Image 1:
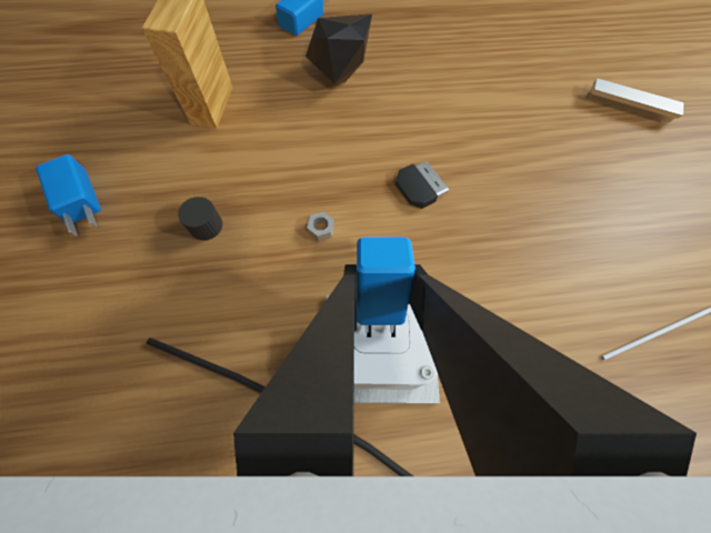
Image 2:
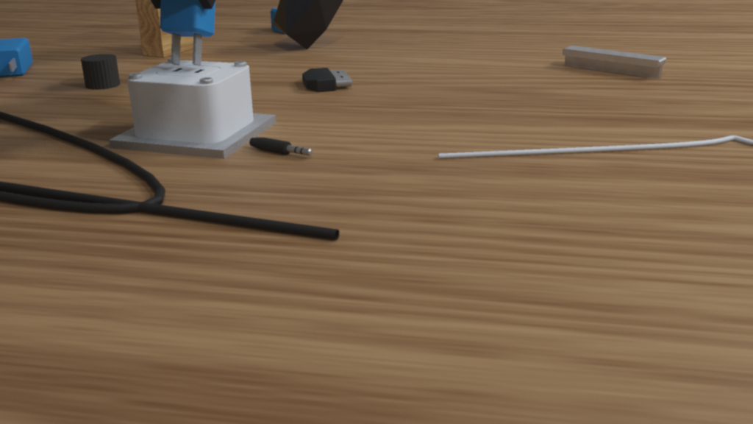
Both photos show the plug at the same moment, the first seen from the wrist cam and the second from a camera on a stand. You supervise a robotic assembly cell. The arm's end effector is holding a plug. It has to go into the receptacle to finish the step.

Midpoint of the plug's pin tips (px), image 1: [378, 327]
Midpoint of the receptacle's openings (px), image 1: [381, 330]
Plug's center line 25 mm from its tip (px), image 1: [381, 297]
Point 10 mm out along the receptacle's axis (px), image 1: [383, 325]
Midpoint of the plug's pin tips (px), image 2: [186, 64]
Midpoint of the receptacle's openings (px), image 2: [188, 70]
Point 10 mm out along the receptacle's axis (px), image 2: [186, 51]
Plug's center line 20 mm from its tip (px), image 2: [187, 26]
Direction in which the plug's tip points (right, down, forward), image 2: [-0.06, 1.00, 0.08]
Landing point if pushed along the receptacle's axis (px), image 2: [186, 70]
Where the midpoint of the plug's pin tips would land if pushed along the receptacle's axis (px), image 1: [378, 329]
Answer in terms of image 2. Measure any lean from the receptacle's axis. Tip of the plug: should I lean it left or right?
Right.
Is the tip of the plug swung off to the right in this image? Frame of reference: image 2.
No.
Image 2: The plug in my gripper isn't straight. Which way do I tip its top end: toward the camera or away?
Toward the camera.
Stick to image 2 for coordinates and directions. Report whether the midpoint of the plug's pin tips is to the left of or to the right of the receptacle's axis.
Left
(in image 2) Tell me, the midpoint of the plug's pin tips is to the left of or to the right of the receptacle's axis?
Left
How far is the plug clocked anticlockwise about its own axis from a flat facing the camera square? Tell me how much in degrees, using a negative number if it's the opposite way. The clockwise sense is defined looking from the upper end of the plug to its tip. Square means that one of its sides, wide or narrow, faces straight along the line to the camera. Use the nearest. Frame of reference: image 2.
-31
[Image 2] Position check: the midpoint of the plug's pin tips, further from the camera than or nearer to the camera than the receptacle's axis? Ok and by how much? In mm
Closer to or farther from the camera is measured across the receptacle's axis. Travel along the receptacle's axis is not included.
1 mm further
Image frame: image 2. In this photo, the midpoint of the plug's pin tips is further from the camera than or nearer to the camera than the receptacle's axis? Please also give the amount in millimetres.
1 mm further
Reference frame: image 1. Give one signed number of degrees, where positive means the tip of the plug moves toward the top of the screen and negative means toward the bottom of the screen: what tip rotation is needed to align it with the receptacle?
20
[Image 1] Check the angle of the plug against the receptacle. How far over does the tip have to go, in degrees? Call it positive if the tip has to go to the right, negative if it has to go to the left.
-2°
